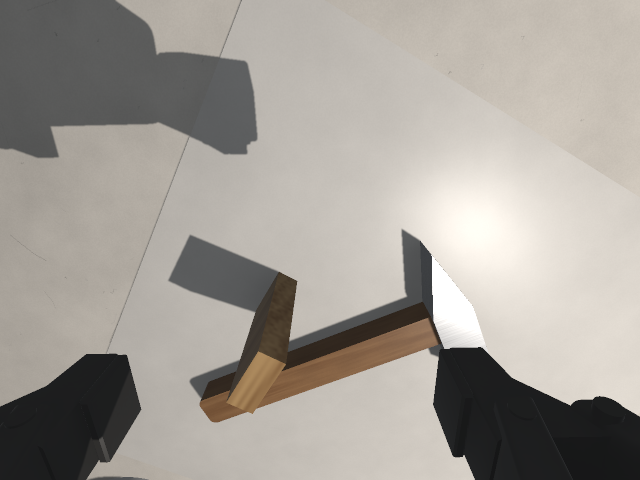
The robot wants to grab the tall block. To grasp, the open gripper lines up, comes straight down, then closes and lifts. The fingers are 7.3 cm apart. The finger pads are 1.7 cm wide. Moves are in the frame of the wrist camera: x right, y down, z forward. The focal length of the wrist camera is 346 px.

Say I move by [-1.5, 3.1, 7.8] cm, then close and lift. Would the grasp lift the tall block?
Yes.

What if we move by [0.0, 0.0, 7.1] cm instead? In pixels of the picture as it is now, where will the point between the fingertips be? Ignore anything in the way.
[301, 315]

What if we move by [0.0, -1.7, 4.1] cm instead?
[297, 287]

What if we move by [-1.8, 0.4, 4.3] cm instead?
[246, 342]
